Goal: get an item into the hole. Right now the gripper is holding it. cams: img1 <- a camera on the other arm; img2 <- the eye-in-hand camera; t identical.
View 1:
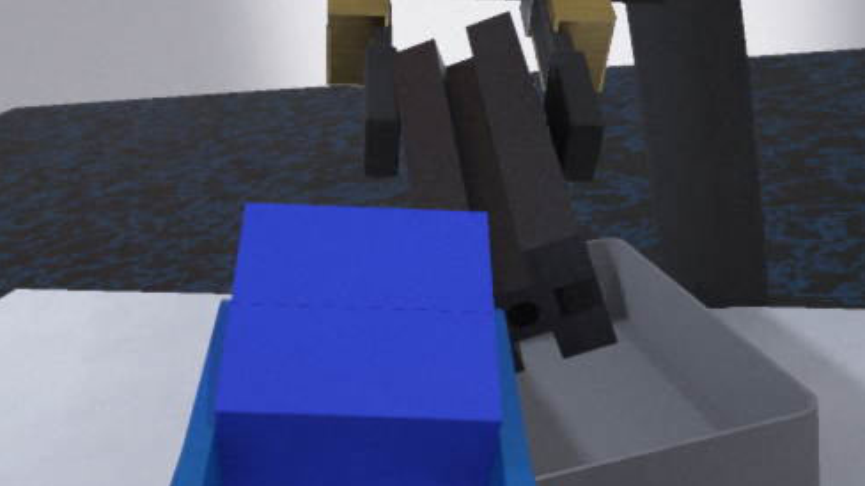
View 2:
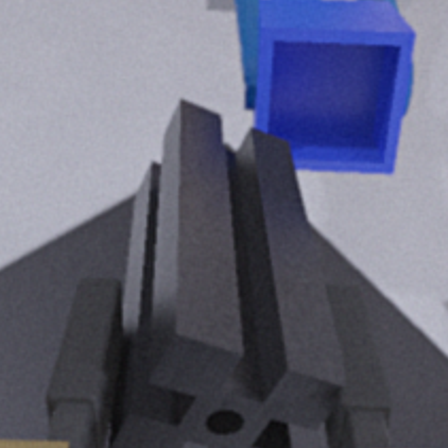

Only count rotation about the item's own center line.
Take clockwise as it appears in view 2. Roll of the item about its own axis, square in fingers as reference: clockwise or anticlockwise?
Clockwise
